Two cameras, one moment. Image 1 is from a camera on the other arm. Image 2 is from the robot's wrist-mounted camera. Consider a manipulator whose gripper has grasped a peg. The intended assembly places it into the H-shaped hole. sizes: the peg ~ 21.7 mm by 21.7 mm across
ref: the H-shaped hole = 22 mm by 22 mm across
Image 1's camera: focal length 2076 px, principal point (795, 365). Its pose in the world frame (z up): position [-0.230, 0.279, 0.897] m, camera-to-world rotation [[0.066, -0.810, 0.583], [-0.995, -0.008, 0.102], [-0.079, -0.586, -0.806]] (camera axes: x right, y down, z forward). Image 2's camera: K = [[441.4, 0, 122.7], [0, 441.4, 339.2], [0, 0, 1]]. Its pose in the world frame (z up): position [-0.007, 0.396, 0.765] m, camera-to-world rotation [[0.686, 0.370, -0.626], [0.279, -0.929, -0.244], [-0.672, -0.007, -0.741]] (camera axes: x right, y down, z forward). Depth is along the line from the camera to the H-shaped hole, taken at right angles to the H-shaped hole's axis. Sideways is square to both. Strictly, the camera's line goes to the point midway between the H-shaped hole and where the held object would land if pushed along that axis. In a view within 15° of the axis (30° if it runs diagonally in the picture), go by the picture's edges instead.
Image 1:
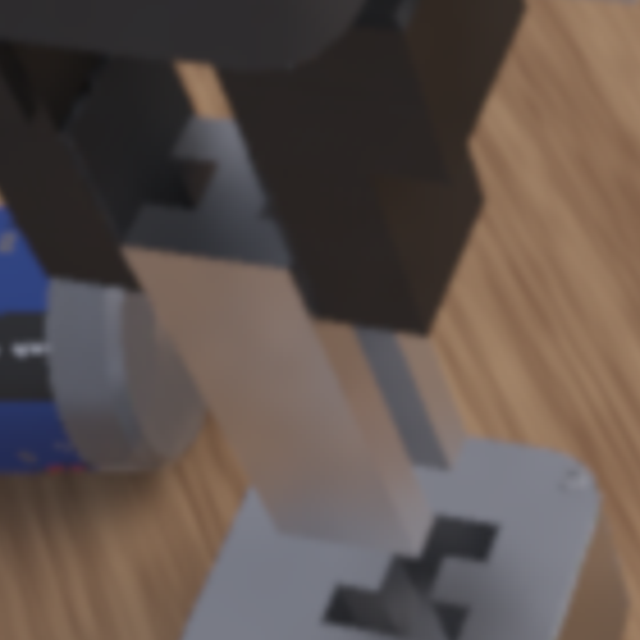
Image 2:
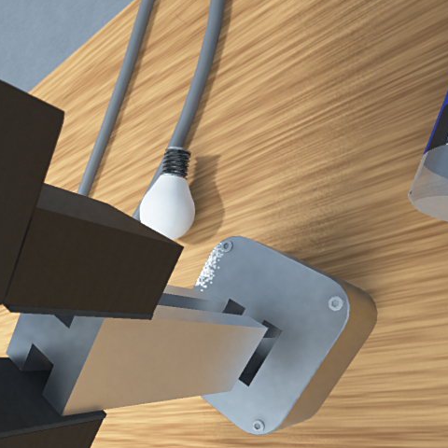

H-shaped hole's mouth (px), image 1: (411, 573)
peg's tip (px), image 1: (374, 483)
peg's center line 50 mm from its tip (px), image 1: (275, 269)
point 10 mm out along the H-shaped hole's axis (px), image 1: (396, 539)
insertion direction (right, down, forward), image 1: [0.08, 0.59, 0.81]
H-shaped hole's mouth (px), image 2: (238, 341)
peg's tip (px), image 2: (220, 340)
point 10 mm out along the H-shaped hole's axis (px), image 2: (224, 341)
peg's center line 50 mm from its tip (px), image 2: (105, 337)
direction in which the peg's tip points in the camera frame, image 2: [0.67, 0.02, 0.75]
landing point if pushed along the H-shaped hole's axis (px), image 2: (250, 341)
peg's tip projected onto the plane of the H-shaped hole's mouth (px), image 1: (404, 551)

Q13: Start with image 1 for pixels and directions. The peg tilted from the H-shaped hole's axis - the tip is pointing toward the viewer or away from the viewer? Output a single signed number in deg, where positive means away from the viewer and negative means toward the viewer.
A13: -1

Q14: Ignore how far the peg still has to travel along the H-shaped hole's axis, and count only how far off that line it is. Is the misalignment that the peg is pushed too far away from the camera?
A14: Yes
